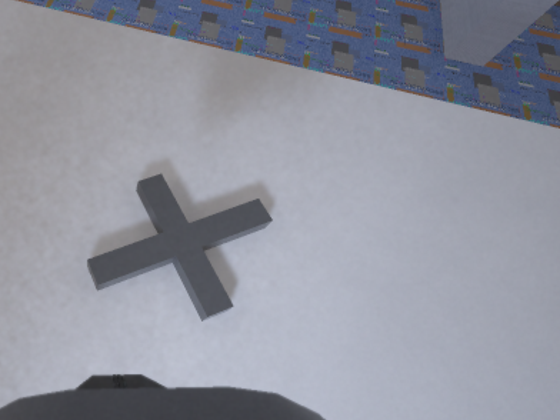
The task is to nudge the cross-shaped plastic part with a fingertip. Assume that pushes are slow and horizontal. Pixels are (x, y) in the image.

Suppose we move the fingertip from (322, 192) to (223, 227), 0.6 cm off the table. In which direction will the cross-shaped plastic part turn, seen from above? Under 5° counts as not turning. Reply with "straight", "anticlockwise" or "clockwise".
straight
